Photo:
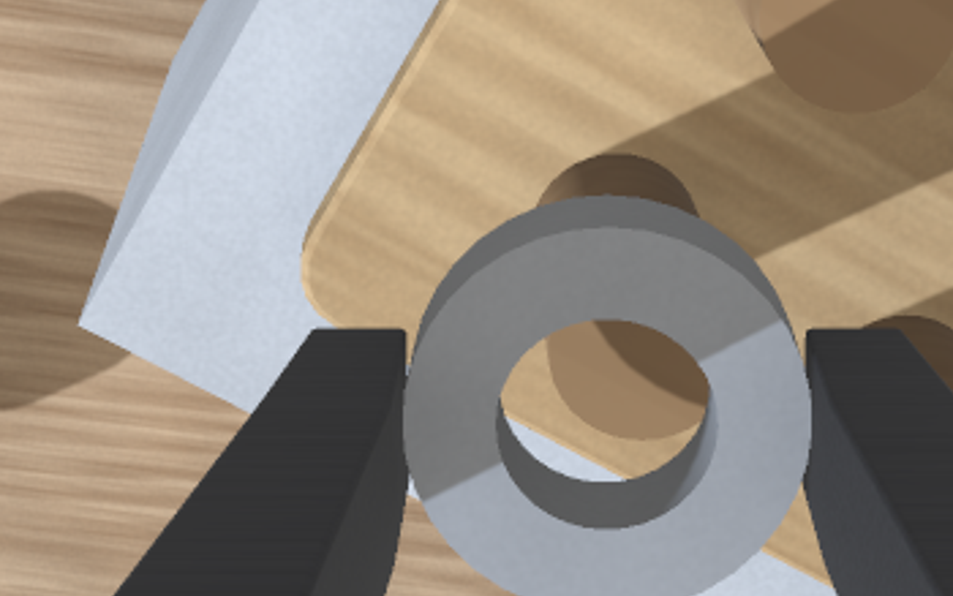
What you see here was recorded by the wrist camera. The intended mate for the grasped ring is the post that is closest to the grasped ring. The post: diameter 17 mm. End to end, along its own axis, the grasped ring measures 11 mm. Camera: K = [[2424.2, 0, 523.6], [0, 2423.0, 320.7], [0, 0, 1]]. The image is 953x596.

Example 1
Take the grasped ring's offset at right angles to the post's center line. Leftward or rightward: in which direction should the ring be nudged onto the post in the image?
Rightward
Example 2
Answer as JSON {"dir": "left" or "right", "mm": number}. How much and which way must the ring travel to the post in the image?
{"dir": "right", "mm": 4.0}
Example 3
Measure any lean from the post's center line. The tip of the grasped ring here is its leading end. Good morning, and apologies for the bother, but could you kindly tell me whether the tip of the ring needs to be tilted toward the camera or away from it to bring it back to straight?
Toward
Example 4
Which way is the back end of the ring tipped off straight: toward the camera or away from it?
The back end is tipped toward the camera.
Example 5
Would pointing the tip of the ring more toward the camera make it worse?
No
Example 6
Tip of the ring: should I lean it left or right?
Left.
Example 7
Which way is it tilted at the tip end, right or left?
right
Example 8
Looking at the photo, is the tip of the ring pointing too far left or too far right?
It's pointing too far right.
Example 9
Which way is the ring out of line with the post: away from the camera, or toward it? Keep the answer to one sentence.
It is out of line toward the camera.
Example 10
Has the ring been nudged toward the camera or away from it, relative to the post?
Toward it
